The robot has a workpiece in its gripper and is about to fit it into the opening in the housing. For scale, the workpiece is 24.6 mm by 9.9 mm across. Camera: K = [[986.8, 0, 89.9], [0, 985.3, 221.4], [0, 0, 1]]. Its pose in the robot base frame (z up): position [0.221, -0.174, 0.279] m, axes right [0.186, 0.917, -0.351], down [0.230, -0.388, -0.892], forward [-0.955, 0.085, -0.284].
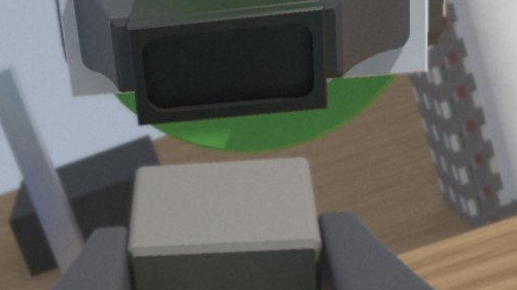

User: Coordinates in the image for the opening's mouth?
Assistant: (227, 68)
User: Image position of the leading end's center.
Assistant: (222, 187)
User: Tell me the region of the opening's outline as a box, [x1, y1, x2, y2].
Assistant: [140, 21, 314, 114]
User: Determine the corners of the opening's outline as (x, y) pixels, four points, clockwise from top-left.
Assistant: (140, 39), (311, 21), (314, 98), (148, 114)
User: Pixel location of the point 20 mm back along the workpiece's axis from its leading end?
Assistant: (224, 273)
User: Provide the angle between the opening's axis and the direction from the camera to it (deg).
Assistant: 16°
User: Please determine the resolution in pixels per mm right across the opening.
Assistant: 6.1
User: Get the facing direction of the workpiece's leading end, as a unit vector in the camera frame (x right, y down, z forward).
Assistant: [0.10, -0.58, 0.81]
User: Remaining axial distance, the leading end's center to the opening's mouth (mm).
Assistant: 26.5 mm
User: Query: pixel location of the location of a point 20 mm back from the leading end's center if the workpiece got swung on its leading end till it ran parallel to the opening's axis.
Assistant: (225, 247)
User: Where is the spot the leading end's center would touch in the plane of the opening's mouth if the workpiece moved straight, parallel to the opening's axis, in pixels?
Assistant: (219, 128)
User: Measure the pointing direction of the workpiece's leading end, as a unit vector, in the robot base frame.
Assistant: [-0.89, 0.38, 0.25]
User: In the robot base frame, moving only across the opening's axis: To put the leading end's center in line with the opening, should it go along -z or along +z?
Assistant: +z
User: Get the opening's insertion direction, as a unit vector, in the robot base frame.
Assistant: [-0.94, 0.33, 0.08]
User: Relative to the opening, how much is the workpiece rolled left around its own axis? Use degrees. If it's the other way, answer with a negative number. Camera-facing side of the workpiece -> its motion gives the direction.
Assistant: -1
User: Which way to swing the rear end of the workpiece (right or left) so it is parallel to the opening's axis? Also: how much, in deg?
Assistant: Right, 1°
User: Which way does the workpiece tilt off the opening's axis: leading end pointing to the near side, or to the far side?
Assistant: Near side
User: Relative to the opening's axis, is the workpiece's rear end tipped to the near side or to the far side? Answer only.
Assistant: Far side
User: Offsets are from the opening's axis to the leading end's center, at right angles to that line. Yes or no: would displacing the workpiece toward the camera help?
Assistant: Yes
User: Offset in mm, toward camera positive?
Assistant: -10.2 mm
